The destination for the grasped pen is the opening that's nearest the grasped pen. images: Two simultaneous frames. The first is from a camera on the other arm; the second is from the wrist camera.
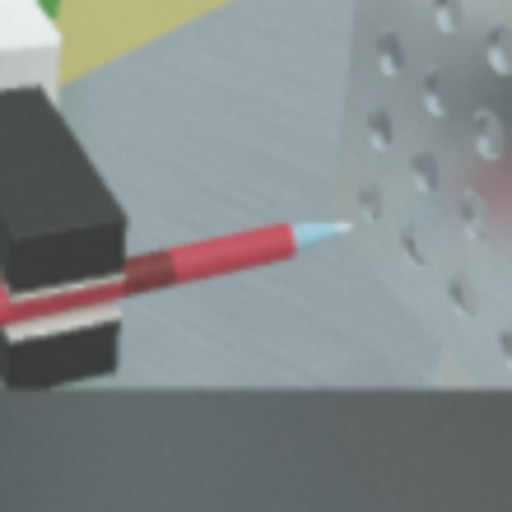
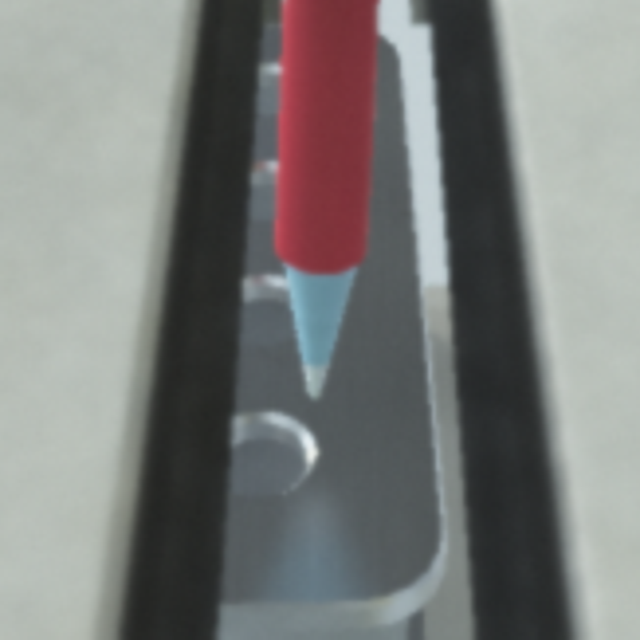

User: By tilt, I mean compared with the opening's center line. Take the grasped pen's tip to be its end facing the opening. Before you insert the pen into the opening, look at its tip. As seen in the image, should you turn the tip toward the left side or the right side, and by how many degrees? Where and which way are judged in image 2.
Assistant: The right side, 2 degrees
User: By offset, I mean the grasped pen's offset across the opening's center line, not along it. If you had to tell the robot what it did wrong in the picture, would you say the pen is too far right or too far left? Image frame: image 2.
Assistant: I'd say it's too far right.
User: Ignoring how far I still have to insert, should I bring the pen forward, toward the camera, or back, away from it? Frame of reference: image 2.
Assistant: I should bring it forward.
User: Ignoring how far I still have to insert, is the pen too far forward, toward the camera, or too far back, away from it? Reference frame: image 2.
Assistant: It's too far back.
